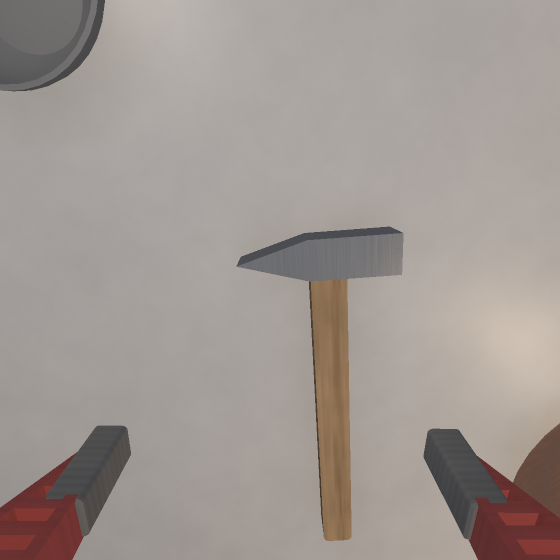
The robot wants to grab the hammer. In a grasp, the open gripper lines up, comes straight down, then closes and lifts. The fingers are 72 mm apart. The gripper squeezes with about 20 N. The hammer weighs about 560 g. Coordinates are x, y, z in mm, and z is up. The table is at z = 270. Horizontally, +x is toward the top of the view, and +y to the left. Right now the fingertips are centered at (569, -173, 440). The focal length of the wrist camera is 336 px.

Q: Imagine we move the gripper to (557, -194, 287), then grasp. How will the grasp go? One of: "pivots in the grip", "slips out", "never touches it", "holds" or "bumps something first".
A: holds

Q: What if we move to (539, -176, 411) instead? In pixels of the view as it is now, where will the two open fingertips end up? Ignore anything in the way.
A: (183, 447) and (387, 449)

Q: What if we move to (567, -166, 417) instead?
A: (140, 392) and (371, 394)

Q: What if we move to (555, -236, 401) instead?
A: (351, 394) and (547, 396)

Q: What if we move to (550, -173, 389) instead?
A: (189, 383) and (367, 385)
